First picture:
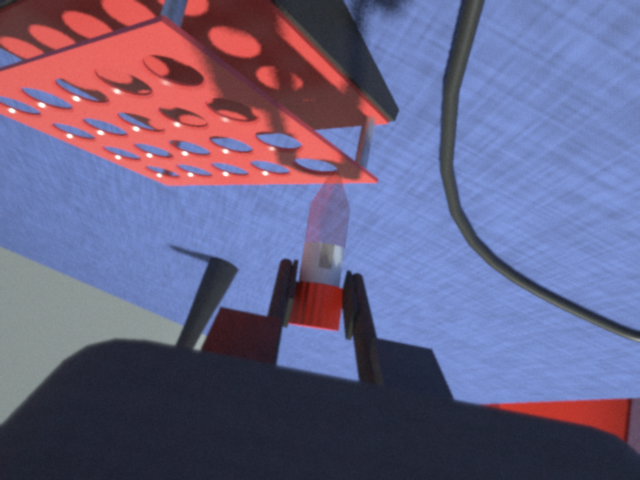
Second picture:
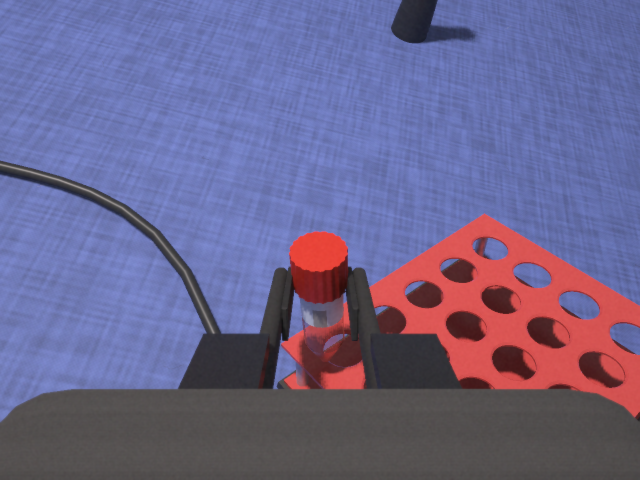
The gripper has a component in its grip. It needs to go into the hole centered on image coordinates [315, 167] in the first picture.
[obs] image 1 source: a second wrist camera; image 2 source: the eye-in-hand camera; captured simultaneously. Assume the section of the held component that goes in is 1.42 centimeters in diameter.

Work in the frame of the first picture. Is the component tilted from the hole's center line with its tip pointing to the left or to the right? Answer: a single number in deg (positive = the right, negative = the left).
-3
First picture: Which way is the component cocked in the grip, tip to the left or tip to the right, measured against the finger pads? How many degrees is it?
3° left
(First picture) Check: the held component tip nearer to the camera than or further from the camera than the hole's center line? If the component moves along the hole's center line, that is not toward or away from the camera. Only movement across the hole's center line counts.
Nearer
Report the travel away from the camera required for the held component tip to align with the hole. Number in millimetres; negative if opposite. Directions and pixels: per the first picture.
6
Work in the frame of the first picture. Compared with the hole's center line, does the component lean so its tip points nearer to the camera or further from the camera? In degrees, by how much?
1° further
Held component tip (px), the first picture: (335, 173)
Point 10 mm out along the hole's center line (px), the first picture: (310, 193)
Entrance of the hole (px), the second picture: (344, 348)
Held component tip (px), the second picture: (325, 358)
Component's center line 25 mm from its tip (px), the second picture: (322, 314)
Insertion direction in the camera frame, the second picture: [0.00, 0.75, 0.66]
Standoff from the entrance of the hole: 3 mm
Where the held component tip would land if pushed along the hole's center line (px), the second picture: (325, 362)
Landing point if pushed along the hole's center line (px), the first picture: (336, 166)
